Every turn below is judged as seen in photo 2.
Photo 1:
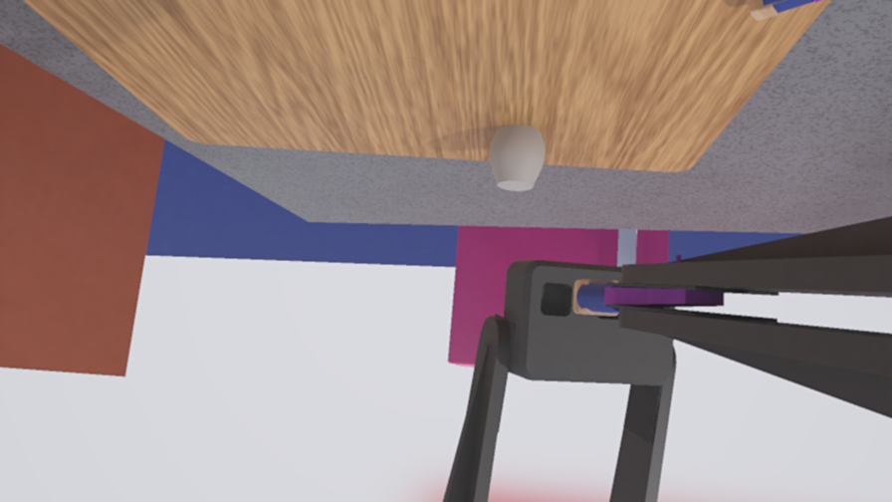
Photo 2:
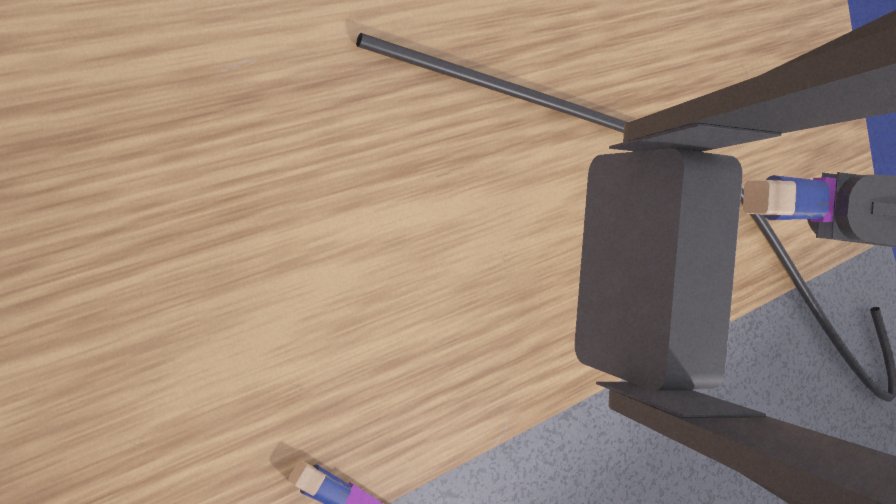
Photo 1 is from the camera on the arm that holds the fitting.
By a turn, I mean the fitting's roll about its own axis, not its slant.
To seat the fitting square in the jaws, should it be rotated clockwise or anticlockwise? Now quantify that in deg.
0.0°
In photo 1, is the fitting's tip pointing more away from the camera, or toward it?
away
